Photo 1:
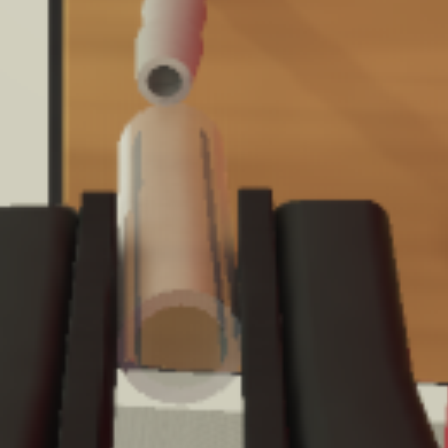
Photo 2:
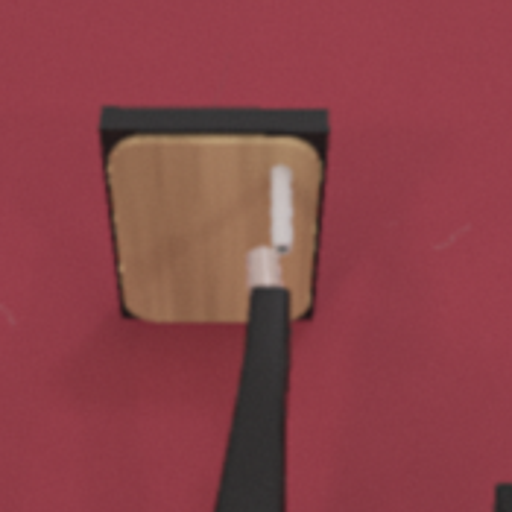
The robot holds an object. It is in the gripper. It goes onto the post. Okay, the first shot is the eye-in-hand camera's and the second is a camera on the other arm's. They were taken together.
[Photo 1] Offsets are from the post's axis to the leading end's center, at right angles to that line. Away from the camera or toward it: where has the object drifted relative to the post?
Away from it

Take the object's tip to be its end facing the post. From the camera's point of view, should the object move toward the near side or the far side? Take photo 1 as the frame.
Toward the near side.

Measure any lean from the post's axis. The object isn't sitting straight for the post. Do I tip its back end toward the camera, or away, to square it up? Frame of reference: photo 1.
Away

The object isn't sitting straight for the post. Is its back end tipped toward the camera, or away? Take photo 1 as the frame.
Toward
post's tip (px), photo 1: (164, 81)
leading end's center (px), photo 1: (171, 149)
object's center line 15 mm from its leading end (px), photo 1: (175, 245)
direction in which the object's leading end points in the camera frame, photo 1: [-0.04, -0.26, 0.96]
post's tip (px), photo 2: (282, 248)
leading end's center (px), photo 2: (262, 256)
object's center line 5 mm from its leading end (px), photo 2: (263, 273)
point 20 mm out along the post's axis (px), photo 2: (283, 315)
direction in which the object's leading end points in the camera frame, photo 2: [-0.06, -0.81, 0.58]
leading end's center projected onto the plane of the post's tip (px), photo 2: (262, 250)
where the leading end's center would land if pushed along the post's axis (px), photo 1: (172, 137)
